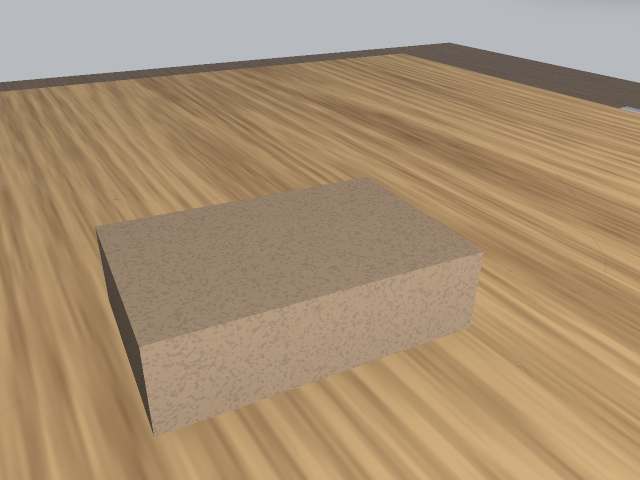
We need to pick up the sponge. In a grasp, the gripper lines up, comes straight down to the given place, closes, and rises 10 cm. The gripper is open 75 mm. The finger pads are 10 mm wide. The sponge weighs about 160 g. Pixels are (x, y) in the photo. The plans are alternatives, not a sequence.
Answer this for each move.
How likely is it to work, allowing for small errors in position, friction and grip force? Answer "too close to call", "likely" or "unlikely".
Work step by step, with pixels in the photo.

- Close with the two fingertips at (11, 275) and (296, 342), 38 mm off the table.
Way in: clear.
Between the pads: nothing. They close 9 mm short of it.
Answer: unlikely

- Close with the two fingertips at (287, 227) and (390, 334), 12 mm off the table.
Way in: clear.
The fingers overlap it by 17 mm from their tips.
Width at the pads: 67 mm
Once gripped, the pads press on it head-on.
Weight: about 160 g
Center of mass: (284, 277), 18 mm horizontally from the middle of where it's gripped
The pads can hold that.
Answer: likely
